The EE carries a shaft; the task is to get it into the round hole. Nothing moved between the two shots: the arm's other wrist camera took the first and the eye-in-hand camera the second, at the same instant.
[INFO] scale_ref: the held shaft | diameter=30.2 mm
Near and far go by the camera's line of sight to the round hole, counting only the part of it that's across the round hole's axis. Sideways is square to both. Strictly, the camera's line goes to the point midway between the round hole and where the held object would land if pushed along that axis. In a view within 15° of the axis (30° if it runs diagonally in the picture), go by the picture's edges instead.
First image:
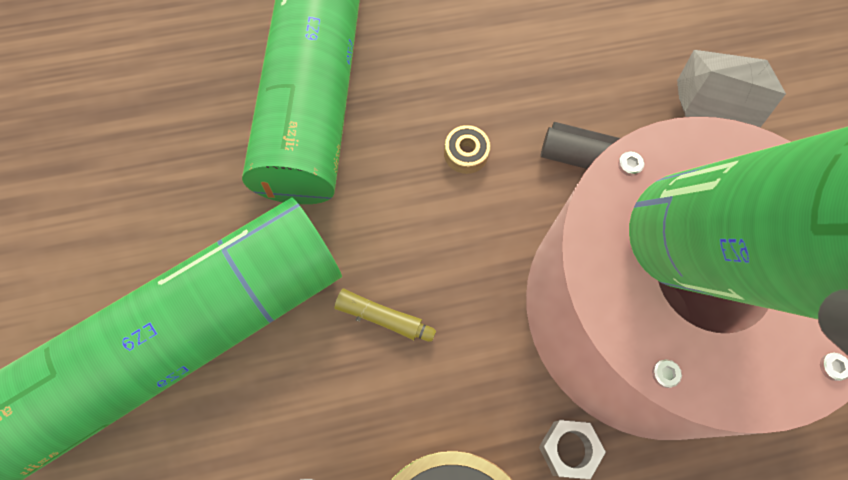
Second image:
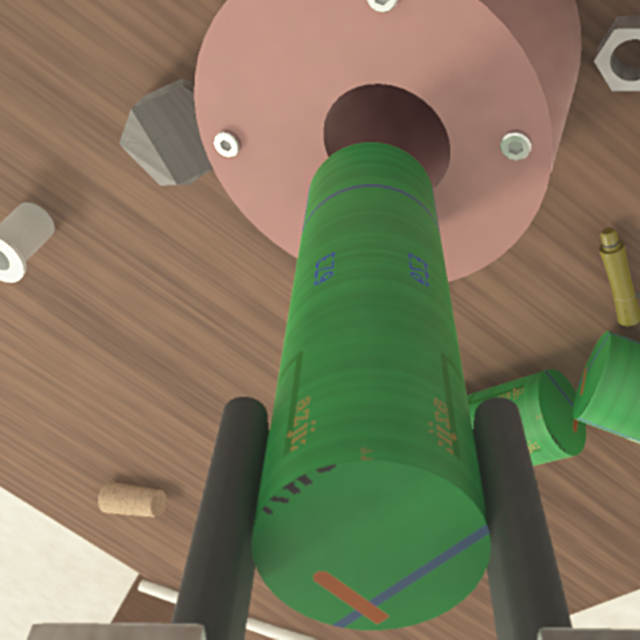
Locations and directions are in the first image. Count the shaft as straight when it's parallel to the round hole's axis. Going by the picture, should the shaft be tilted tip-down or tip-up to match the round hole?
tip-down
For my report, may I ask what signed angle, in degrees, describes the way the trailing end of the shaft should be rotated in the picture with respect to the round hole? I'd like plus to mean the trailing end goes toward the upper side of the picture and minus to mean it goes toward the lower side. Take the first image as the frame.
+15°
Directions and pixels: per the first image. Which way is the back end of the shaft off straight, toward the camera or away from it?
Toward the camera, by 14°.
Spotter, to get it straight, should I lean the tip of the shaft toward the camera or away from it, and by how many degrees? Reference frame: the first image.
Toward the camera, 14°
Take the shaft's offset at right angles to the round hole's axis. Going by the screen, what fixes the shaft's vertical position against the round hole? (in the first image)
Bring it lower
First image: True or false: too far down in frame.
False
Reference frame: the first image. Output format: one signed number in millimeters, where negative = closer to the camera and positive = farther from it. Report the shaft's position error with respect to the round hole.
-1.0
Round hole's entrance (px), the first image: (715, 274)
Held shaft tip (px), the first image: (687, 230)
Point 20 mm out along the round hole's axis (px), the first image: (755, 250)
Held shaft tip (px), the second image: (370, 203)
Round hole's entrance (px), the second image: (385, 145)
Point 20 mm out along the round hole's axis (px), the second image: (359, 192)
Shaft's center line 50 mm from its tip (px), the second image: (370, 310)
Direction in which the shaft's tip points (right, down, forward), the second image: [0.02, -0.52, 0.85]
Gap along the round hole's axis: 5.4 mm
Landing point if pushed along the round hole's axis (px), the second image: (377, 191)
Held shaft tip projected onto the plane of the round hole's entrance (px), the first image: (679, 237)
